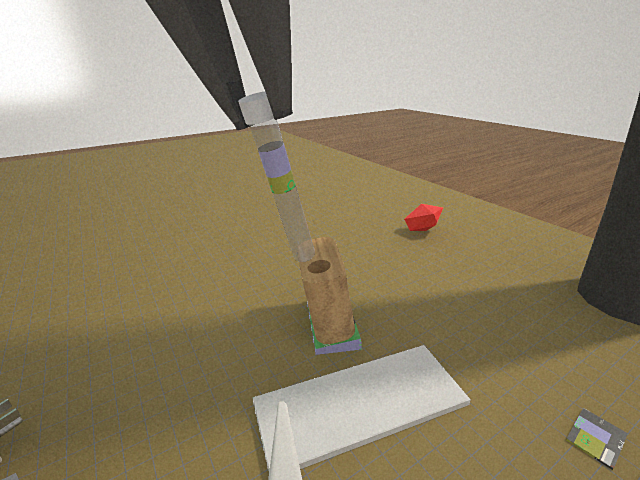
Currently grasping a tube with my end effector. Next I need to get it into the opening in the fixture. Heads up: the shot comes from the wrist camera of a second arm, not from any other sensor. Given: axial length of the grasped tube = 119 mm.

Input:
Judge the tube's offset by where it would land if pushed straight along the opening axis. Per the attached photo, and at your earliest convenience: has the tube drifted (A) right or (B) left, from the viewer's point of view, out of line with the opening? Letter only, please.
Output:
B

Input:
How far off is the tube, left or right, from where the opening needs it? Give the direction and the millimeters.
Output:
9.0 mm left

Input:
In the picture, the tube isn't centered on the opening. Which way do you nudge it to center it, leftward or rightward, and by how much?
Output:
Rightward, 9.0 mm

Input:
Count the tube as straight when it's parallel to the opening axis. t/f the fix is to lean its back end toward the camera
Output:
false

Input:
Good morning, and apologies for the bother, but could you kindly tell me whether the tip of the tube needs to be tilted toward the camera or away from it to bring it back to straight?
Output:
Toward

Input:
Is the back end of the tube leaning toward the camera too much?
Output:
Yes

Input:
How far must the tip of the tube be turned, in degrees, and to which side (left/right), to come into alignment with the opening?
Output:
4 degrees, left
